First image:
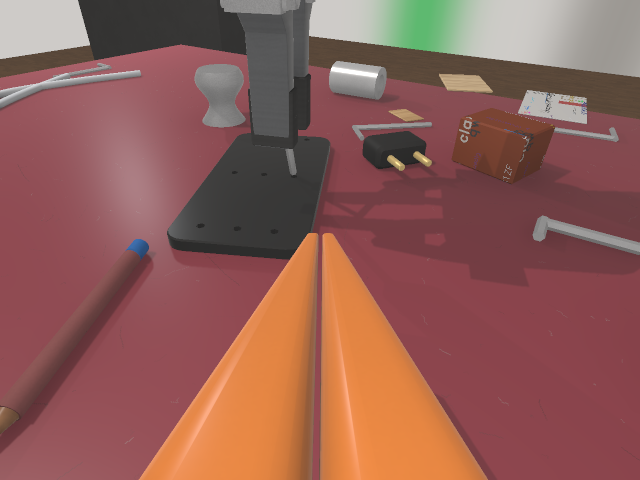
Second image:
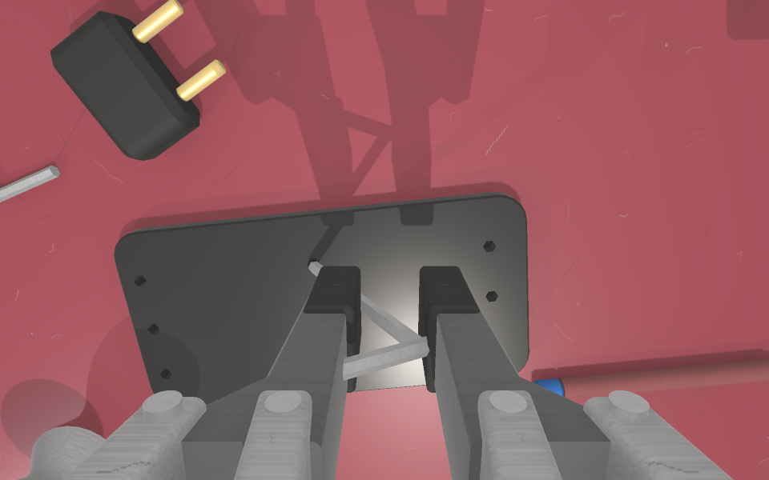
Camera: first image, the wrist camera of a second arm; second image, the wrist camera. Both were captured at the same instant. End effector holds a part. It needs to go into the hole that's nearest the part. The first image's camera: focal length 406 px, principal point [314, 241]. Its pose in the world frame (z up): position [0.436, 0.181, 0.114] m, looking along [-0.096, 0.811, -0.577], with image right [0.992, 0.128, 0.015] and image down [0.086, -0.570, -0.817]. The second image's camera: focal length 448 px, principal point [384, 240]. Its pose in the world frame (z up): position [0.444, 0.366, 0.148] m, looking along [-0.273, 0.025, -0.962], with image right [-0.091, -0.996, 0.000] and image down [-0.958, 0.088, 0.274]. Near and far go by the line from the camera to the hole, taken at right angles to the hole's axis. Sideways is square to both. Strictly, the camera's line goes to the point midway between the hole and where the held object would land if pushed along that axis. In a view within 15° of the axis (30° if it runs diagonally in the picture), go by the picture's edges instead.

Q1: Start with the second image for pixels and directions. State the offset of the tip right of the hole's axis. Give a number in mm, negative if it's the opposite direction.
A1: 0.6
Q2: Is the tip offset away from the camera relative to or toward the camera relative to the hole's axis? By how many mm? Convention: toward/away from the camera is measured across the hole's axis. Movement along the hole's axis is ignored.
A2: Toward, 0.3 mm
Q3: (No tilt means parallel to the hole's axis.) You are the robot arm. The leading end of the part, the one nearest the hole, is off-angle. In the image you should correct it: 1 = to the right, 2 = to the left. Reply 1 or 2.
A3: 1
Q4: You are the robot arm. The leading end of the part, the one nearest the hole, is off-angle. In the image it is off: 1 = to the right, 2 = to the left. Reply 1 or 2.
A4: 2
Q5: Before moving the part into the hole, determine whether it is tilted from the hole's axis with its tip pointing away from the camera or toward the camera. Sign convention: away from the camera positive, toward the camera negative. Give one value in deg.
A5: 15
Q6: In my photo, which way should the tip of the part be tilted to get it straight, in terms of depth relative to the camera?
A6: Toward the camera
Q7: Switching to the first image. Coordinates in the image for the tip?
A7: [293, 172]
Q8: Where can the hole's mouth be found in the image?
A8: [293, 176]
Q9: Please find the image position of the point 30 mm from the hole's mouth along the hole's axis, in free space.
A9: [292, 126]
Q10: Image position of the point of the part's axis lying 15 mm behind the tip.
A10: [290, 156]
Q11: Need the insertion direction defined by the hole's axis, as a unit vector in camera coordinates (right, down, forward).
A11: [-0.02, 0.82, 0.58]
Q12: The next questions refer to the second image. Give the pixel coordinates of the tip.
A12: [313, 266]
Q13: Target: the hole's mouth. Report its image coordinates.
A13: [313, 264]
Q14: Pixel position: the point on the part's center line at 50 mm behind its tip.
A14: [388, 323]
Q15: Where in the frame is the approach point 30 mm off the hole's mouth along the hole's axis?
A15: [295, 300]
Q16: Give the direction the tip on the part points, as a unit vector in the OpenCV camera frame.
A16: [-0.48, -0.21, 0.85]
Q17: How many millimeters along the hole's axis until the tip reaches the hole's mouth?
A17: 2.6 mm
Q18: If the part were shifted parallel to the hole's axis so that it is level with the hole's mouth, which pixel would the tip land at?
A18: [315, 263]
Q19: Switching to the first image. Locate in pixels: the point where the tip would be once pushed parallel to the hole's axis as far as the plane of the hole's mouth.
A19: [293, 176]
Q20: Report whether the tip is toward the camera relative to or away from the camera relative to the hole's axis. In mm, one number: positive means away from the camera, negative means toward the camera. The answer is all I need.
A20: -0.6
